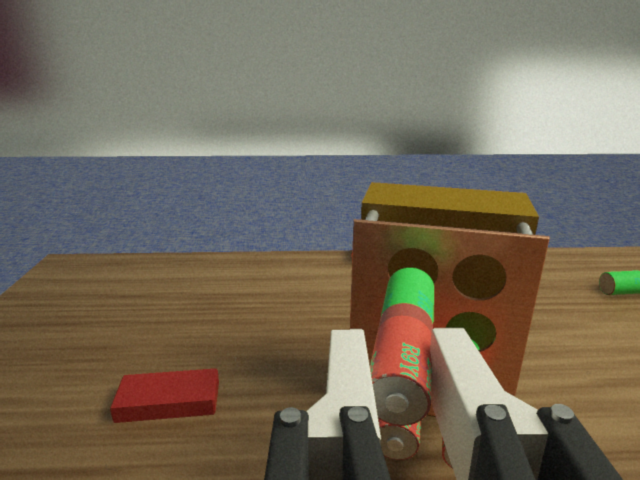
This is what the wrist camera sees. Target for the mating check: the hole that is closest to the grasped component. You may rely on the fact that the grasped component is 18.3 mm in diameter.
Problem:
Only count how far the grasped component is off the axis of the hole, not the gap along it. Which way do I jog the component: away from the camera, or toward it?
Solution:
toward
